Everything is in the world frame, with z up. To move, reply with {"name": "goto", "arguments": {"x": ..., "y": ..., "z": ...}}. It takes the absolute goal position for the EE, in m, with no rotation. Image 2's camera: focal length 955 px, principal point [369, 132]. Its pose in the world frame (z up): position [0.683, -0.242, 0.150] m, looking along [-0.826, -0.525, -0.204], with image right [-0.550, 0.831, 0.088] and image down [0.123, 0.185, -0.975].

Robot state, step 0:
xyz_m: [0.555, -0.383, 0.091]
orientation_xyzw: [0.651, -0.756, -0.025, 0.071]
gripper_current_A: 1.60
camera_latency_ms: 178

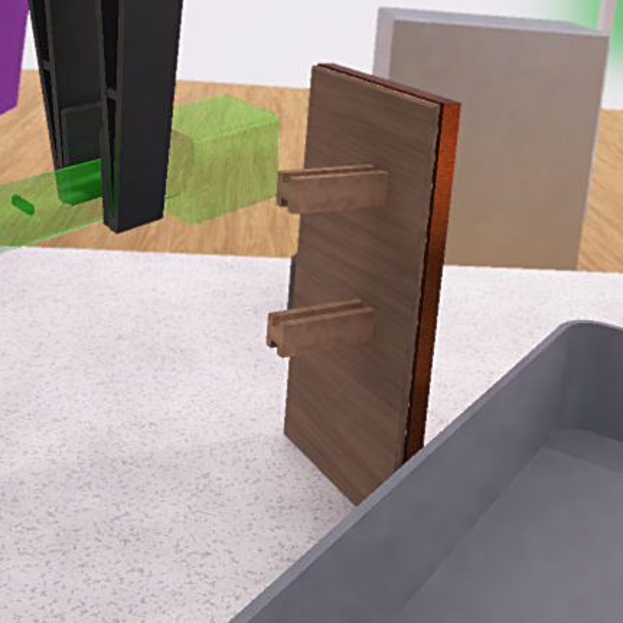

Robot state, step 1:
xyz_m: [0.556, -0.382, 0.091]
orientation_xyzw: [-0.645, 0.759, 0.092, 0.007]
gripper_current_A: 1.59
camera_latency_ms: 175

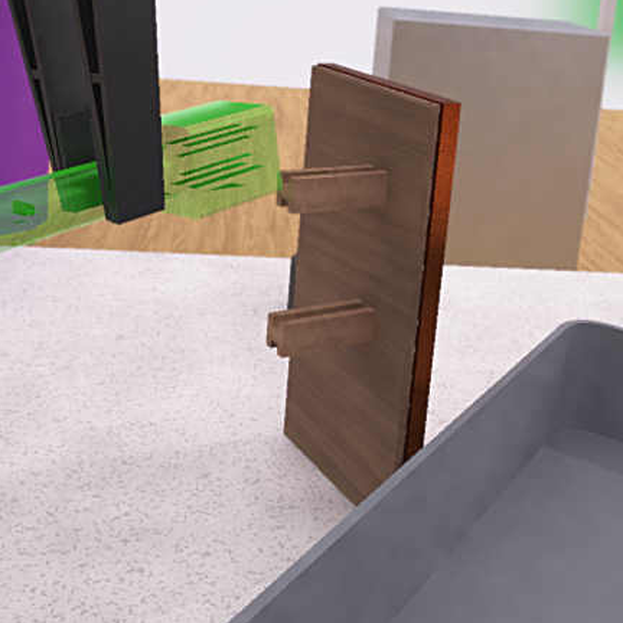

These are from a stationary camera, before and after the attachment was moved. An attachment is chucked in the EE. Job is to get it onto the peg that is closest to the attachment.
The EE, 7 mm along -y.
{"name": "goto", "arguments": {"x": 0.556, "y": -0.389, "z": 0.091}}
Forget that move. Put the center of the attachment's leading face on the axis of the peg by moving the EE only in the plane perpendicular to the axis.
{"name": "goto", "arguments": {"x": 0.556, "y": -0.382, "z": 0.079}}
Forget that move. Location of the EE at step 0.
[0.555, -0.383, 0.091]
